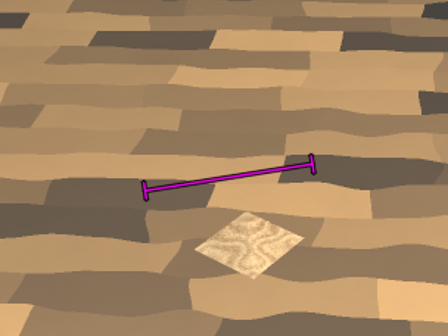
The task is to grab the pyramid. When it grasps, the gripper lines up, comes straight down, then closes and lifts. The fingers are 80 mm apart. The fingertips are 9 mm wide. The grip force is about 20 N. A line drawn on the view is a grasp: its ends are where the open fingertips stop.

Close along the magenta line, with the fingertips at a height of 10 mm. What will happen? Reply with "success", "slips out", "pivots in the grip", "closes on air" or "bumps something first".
closes on air
